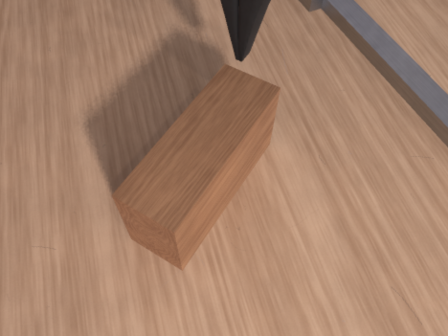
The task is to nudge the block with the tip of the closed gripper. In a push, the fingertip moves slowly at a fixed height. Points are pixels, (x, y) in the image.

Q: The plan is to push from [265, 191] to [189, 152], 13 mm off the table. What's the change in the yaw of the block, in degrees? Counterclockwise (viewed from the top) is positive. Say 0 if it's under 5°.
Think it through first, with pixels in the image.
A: In the image, it goes mostly left.
The center of mass is at [204, 165]. Projected to the push's height, it's at [204, 179].
The push's line passes above the center of mass.
Pushing left, above the center of mass, turns it counterclockwise.
Answer: 39
